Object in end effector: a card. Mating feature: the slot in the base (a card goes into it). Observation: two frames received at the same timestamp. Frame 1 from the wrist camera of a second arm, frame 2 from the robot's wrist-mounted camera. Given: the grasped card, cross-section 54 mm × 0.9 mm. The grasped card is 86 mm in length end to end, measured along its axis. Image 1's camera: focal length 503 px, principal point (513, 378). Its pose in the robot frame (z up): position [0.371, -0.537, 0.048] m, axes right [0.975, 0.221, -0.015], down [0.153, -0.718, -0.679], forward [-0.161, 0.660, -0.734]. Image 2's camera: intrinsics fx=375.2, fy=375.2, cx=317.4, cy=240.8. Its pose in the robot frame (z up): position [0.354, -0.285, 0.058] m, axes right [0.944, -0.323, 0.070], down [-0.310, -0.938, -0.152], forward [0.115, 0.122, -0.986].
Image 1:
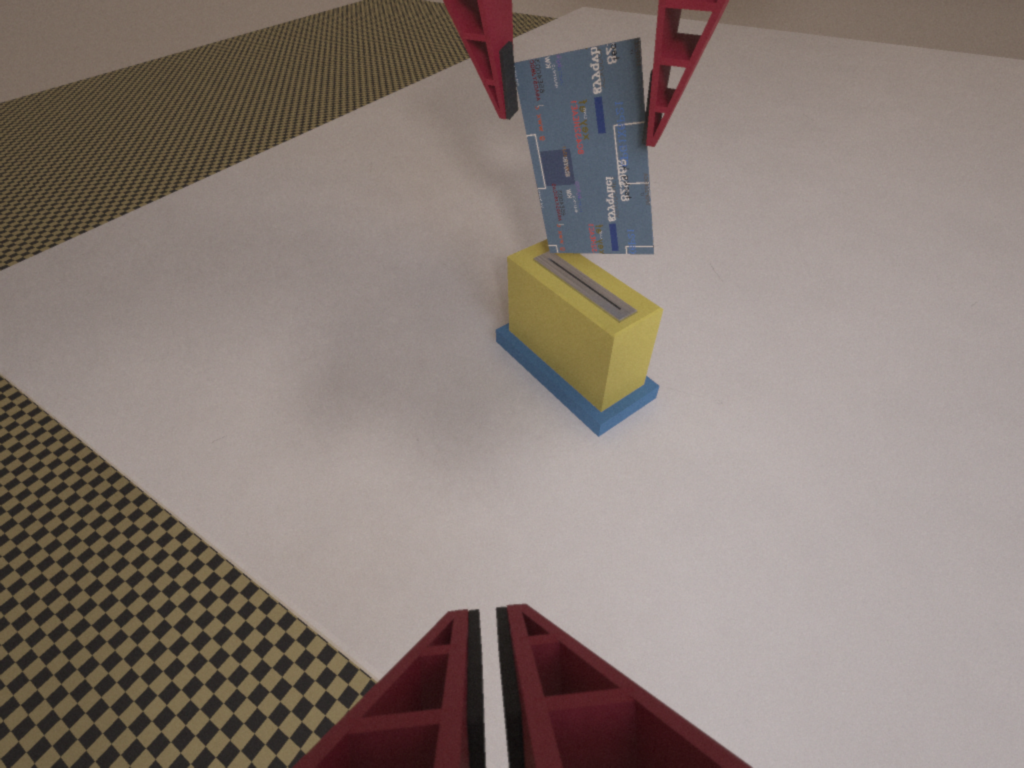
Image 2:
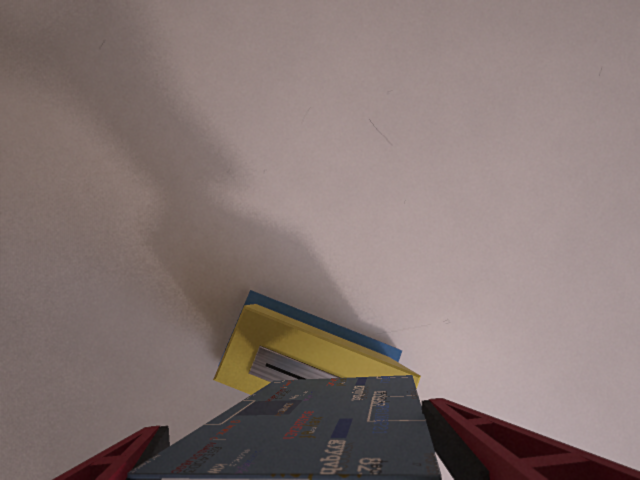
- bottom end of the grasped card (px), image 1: (599, 253)
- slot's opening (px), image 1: (582, 282)
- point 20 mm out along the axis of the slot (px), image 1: (585, 248)
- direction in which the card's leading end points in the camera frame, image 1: [0.23, 0.76, 0.60]
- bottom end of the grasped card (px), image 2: (341, 378)
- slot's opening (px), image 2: (325, 388)
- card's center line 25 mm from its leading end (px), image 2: (330, 393)
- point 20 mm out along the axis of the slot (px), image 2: (330, 401)
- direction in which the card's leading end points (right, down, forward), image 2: [0.19, 0.17, 0.97]
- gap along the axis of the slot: 14.8 mm
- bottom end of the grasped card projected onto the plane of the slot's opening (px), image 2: (336, 371)
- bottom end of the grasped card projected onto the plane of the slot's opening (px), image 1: (596, 278)
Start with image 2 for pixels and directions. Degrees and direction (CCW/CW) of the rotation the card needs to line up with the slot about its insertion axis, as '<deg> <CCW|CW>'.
26 CW
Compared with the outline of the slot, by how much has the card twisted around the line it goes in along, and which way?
Anticlockwise, 26°.
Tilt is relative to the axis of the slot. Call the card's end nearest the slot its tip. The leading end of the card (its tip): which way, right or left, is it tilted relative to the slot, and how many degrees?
Right, 15°
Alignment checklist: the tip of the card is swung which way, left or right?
right
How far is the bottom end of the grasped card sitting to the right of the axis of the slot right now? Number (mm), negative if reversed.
+4.6
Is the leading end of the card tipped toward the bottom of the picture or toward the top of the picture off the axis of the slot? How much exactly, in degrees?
1° down
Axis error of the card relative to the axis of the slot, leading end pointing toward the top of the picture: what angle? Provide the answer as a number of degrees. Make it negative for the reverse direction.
-1
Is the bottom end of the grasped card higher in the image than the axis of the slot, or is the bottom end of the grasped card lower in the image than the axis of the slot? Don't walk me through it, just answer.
higher
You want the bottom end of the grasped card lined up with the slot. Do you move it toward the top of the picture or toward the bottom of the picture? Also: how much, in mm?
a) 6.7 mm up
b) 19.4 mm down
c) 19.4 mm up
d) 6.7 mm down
d
